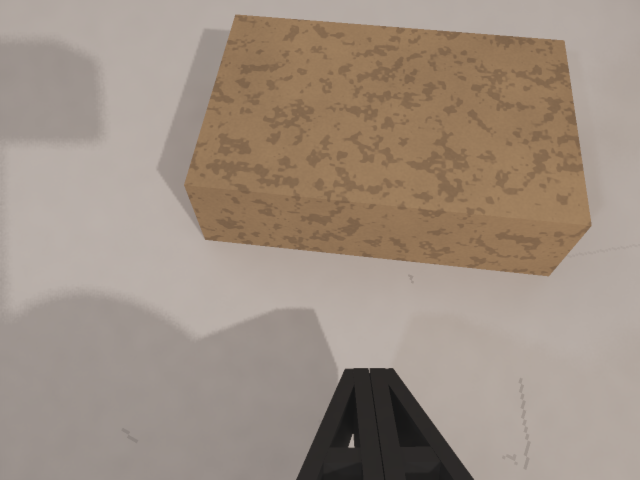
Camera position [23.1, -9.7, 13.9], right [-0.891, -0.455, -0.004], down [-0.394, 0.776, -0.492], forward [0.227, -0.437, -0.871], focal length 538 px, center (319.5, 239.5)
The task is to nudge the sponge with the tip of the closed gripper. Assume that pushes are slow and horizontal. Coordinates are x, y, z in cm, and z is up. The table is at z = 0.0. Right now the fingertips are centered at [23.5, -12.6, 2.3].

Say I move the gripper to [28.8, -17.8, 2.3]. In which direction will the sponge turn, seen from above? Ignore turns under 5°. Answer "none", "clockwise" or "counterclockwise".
clockwise

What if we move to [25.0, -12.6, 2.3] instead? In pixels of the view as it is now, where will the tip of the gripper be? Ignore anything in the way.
[307, 361]
